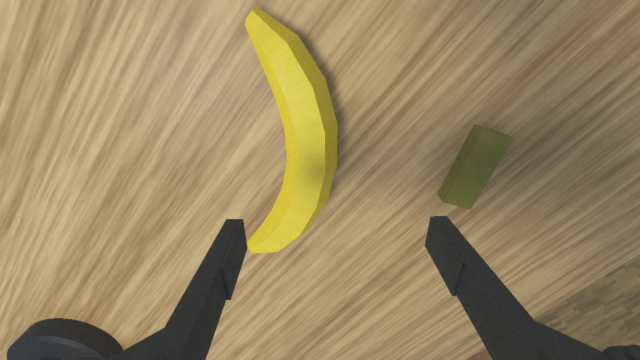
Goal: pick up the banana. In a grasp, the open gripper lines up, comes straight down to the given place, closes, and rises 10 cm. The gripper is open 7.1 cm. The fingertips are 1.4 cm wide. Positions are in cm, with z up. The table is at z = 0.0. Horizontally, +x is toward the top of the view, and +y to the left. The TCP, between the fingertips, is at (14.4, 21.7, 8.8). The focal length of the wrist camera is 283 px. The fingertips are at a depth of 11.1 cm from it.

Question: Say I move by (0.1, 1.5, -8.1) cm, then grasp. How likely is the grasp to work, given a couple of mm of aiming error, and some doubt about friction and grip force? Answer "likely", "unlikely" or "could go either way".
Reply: likely

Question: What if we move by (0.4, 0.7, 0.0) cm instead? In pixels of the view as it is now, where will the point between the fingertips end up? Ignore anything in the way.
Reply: (319, 223)

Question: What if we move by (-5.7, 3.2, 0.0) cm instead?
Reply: (267, 331)
